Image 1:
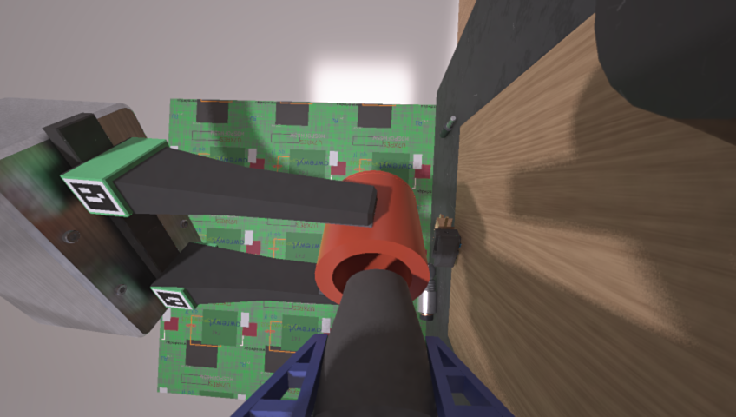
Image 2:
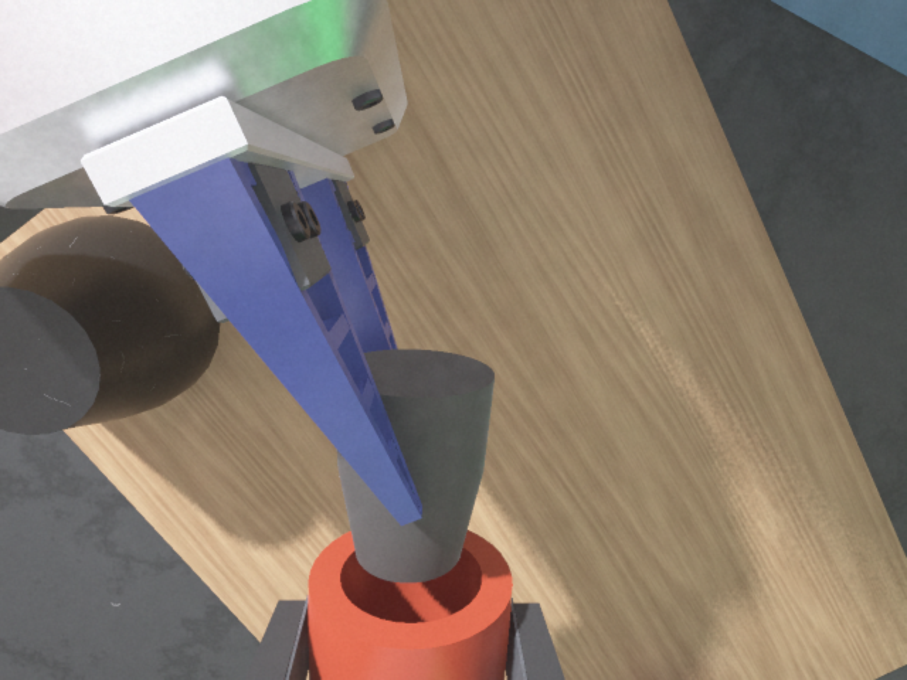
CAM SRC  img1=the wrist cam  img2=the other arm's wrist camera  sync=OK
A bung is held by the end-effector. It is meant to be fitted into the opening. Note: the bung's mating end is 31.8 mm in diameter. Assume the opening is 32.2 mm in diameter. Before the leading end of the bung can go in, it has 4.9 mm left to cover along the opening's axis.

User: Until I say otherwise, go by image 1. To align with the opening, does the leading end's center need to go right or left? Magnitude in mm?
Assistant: Left, 1.9 mm
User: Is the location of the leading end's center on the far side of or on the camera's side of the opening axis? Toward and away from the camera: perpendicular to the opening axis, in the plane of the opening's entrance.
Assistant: Camera's side
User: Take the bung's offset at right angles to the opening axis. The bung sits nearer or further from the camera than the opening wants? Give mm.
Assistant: Nearer, 1.0 mm.
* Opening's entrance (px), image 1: (372, 279)
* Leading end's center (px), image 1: (376, 288)
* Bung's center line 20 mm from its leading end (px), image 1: (376, 341)
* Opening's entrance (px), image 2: (411, 572)
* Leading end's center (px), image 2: (408, 548)
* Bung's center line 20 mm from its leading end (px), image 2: (411, 468)
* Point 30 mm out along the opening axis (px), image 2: (416, 450)
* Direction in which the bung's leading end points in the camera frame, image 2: [-0.05, 0.97, 0.24]
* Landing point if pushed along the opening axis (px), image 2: (407, 567)
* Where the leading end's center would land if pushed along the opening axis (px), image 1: (376, 278)
